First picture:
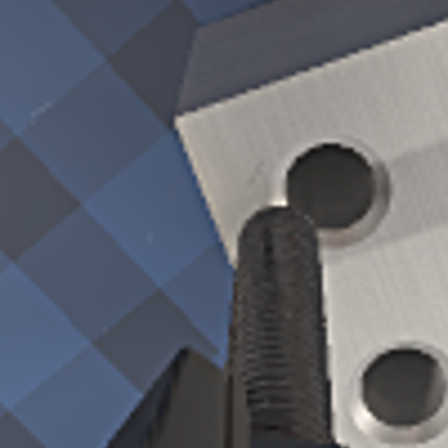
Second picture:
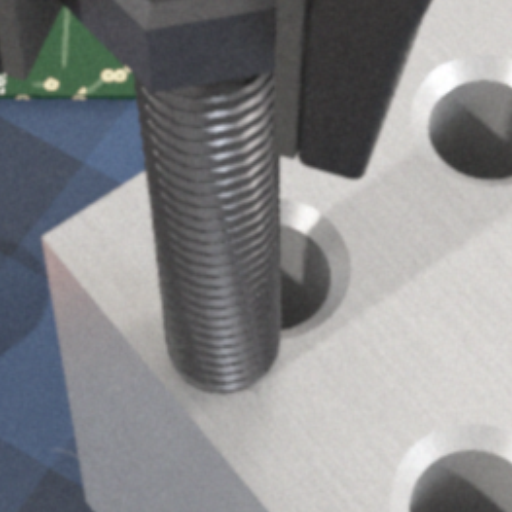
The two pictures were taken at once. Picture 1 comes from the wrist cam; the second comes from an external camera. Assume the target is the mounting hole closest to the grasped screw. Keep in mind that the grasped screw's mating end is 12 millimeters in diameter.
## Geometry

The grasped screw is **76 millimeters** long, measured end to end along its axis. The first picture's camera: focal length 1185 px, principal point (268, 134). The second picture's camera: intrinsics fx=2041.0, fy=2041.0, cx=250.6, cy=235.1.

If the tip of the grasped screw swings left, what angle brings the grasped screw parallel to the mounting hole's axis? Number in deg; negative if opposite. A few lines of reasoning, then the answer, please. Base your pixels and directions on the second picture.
Tip at (223, 343)
50 mm back along its center line: (208, 91)
If it were straight, that would be at (219, 66)
The difference has a component of 10.1 px left
At about 12.31 px/mm, that's 10.1 / 12.31 = 0.8 mm
Its rear end leans asin(0.8 / 50) = 1° that way, so its tip points right
=> 1
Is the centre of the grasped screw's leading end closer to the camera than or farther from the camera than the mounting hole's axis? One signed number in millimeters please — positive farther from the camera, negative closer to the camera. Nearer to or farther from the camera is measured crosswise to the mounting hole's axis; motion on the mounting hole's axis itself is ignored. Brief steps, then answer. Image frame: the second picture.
The second picture: tip at (223, 343), mounting hole at (269, 267)
The first picture: tip at (278, 242), mounting hole at (330, 192)
Let g be the gap along the axis, d the offset away from the second picture's camera, and s the offset to the right in the second picture
s ≈ -4.7 mm
In the second picture it looks -7.9 mm out along the axis: 0.48 g + 0.87 d + 0.02 s = -7.9
In the first picture it looks 5.4 mm out along the axis: 0.31 g - 0.82 d + 0.48 s = 5.4
Solving: g = 0.4 mm, d = -9.2 mm
=> -9.2
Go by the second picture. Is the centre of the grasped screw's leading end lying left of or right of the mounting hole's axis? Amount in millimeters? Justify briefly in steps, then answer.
Tip at (223, 343), mounting hole at (269, 267)
Gap along the axis ≈ 0.4 mm
Pushed straight in, it lands at (223, 345)
Its miss has a component of 45.6 px left
Scale that way ≈ 9.61 px/mm
Offset = 45.6 / 9.61 = 4.7 mm
=> Left, 4.7 mm
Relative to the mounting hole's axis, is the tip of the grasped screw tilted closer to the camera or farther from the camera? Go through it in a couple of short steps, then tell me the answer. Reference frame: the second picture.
If it were straight, the grasped screw would be seen about 27° from end-on
It's seen about 24° from end-on
Its rear end leans 27 - 24 = 3° closer to the camera, so its tip points farther from the camera
=> Farther
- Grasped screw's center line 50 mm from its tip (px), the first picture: (276, 430)
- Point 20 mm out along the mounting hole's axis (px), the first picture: (341, 241)
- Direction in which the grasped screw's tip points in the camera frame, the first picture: [0.01, -0.30, 0.95]
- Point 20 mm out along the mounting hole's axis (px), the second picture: (272, 167)
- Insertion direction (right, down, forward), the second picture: [-0.01, 0.50, 0.87]
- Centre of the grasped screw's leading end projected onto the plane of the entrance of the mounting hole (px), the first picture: (278, 241)
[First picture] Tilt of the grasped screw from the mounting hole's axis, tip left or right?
Right
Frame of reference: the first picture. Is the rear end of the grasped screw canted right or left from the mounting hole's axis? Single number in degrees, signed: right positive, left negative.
-2
